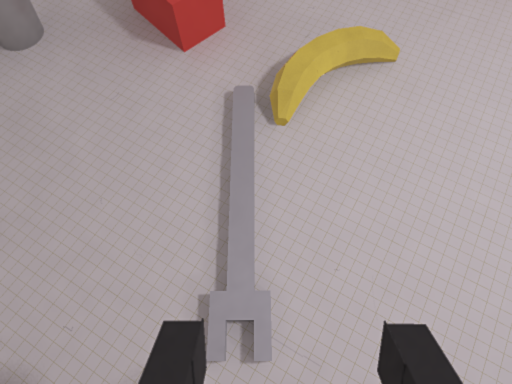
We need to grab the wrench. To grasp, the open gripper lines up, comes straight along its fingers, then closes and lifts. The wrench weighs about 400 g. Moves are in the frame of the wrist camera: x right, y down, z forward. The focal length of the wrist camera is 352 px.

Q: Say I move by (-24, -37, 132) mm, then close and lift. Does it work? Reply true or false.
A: true
